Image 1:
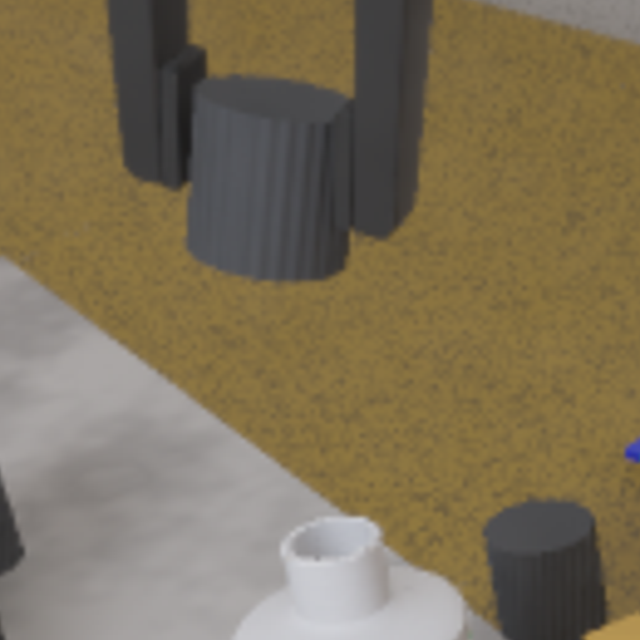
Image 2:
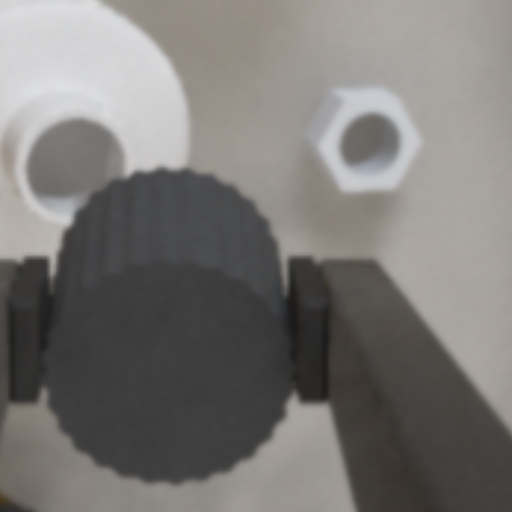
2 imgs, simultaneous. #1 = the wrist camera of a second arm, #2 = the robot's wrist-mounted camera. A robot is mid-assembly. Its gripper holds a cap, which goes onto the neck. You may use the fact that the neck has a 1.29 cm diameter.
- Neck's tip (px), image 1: x=330, y=539
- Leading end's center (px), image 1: x=267, y=254
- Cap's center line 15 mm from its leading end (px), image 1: x=276, y=130
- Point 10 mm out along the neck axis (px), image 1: x=315, y=470
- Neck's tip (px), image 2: x=76, y=167
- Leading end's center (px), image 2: x=168, y=271
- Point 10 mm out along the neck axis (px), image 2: x=96, y=190
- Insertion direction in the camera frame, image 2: [-0.24, -0.23, 0.94]
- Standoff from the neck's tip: 39.2 mm
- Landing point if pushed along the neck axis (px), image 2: x=77, y=168
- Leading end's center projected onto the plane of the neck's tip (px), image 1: x=330, y=539

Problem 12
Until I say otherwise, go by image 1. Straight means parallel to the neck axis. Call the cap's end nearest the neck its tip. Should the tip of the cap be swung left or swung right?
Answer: It should be swung right.
